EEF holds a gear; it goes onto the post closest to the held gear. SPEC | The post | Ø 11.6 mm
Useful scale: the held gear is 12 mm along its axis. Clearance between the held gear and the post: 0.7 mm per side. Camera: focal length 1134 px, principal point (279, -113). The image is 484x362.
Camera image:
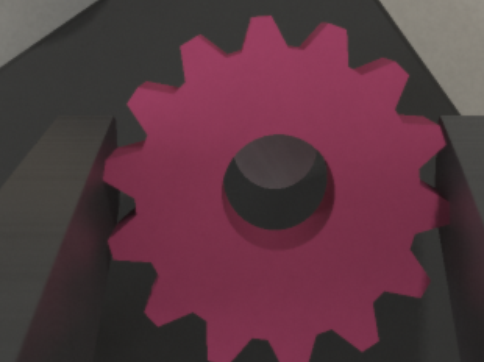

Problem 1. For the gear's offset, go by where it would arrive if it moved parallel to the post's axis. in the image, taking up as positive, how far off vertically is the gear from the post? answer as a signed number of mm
-3 mm
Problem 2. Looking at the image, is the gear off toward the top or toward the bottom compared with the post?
It's off toward the bottom of the image.
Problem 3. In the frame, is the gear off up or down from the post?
down
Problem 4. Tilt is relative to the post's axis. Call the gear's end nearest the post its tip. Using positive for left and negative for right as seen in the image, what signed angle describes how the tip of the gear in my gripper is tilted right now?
2°
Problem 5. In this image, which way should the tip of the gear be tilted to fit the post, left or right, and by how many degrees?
Right, 2 degrees
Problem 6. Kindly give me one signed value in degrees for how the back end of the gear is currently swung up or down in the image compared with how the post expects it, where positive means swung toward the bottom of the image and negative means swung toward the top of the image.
+3°
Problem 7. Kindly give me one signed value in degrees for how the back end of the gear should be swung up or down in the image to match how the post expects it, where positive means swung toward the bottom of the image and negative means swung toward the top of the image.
-3°
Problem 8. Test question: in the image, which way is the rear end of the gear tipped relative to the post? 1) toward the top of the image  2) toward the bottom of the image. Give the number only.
2
